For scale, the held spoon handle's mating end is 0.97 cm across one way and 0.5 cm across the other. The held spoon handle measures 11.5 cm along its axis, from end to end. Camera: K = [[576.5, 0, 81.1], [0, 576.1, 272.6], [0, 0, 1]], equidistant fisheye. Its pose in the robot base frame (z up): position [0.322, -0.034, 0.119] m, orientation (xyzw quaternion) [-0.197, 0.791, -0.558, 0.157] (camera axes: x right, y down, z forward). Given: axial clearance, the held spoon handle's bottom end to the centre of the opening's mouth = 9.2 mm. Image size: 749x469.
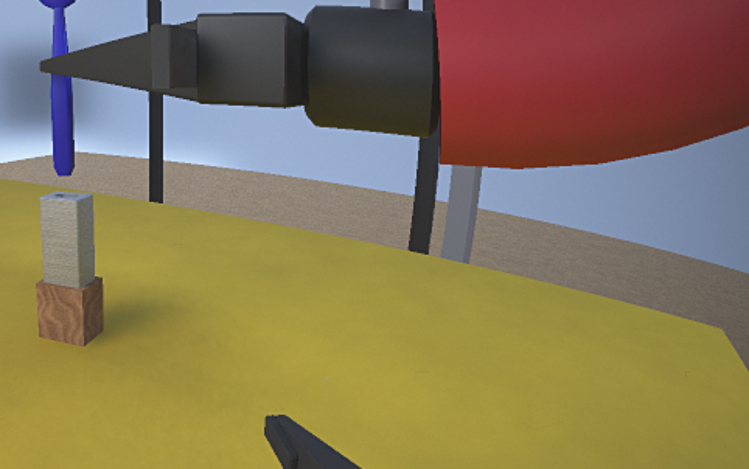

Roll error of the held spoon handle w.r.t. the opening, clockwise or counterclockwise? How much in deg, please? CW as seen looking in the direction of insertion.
Hard to tell from this view: probably between 7.0 deg counterclockwise and 40.0 deg counterclockwise. A closer look or another angle would help.

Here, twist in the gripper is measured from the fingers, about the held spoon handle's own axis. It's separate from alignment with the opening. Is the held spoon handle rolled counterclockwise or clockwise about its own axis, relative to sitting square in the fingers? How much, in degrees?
Can't tell exactly from this view: probably between 7.0 deg clockwise and 27.0 deg counterclockwise. A closer look or another angle would help.

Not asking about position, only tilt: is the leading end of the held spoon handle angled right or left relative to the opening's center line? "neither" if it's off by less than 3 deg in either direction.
neither

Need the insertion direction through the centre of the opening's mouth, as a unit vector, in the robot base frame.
[0.00, 0.00, -1.00]

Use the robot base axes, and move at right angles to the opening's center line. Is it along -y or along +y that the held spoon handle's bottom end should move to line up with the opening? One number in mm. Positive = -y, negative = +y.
0.3

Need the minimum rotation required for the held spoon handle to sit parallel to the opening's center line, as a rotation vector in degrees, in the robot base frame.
[0, 0, 0]

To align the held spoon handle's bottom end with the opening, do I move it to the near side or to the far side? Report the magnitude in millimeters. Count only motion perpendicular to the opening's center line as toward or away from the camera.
Can't tell exactly from this view: probably between 11.0 mm to the near side and 4.0 mm to the far side. I'd look again from closer, or from another side.
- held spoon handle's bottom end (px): [64, 175]
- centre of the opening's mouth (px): [66, 195]
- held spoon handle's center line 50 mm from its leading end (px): [60, 62]
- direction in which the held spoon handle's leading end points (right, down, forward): [0.03, 0.94, 0.33]
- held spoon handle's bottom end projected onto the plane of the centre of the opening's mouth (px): [65, 195]
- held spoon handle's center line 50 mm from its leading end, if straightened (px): [60, 62]
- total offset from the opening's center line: 0.5 mm
